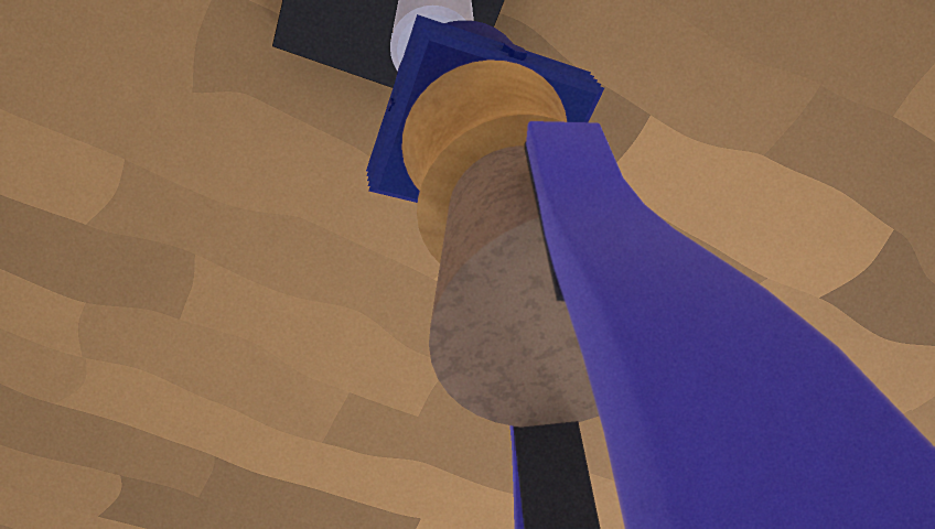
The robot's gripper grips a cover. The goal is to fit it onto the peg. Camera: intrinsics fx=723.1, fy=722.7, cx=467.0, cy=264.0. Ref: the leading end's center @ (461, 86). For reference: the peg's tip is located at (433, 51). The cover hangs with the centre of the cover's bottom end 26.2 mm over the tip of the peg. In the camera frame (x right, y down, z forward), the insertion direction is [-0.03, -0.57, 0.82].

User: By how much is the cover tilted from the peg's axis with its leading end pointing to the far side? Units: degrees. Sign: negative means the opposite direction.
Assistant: -1

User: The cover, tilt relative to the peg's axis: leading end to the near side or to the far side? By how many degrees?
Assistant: 1 deg to the near side

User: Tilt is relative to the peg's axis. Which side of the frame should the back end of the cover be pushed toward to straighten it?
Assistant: Left

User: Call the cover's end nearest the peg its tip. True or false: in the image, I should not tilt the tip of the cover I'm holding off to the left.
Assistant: True

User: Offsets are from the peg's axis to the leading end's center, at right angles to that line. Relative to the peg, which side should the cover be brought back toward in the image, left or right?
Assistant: Left

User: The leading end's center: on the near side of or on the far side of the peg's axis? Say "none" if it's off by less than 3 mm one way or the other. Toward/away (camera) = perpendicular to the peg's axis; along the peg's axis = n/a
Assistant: none

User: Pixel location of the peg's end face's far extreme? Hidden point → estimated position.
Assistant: (434, 87)

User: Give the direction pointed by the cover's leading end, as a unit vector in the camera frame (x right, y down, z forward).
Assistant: [-0.17, -0.57, 0.80]

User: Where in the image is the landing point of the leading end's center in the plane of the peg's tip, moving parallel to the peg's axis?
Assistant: (459, 51)

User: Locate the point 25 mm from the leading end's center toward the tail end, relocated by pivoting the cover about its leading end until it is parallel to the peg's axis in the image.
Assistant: (463, 128)

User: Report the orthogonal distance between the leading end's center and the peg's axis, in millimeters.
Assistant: 6.9
